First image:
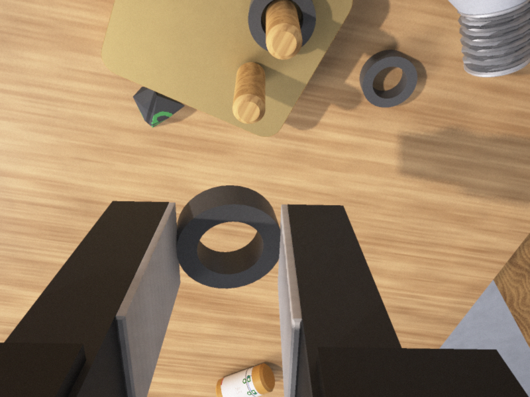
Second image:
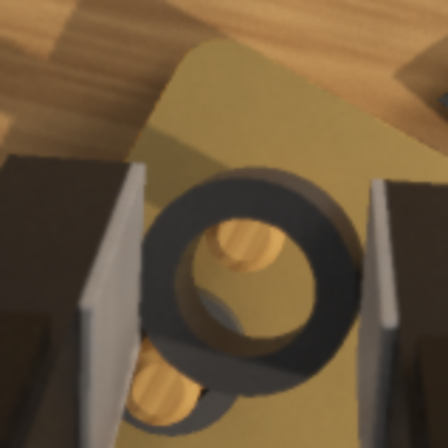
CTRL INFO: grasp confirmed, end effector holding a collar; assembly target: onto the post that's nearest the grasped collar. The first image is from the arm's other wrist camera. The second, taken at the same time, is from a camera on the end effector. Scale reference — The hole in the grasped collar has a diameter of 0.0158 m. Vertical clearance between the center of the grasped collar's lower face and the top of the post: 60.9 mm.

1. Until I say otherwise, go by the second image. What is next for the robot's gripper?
Swing the collar's rear end 10 deg right and 6 deg toward the top of the picture, pivoting on its leading end. Shift the collar 3.8 mm left. Then slide it straight on.
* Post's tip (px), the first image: (248, 111)
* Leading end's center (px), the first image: (227, 227)
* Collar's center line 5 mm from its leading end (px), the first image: (229, 239)
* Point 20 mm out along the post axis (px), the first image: (247, 140)
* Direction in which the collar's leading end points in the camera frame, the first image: [-0.16, -0.53, 0.83]
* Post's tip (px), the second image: (244, 235)
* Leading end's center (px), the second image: (259, 272)
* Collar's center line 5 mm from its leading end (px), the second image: (251, 281)
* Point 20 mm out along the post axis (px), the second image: (239, 247)
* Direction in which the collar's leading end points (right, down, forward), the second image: [0.08, -0.20, 0.98]
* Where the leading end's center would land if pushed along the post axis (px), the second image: (269, 228)
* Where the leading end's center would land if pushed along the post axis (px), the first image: (238, 114)

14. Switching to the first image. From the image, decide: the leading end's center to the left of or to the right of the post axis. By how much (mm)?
3.6 mm left
